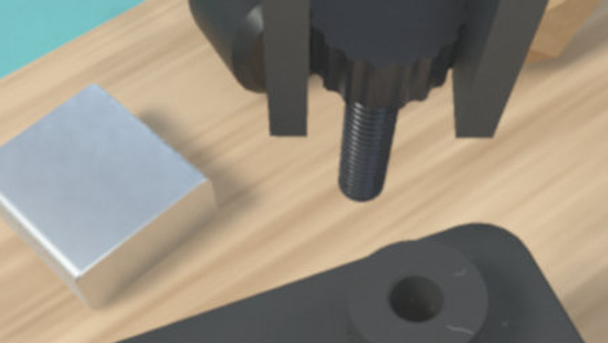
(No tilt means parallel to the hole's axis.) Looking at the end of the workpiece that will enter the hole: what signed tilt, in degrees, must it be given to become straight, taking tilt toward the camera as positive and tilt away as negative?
8.9°

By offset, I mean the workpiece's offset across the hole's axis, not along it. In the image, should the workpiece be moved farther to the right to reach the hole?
Yes

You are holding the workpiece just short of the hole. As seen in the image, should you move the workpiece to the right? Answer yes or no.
Yes

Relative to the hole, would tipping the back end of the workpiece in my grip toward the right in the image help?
No

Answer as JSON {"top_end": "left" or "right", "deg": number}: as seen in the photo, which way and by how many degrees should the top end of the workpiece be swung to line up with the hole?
{"top_end": "left", "deg": 4.8}

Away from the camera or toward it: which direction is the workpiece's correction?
Toward the camera.
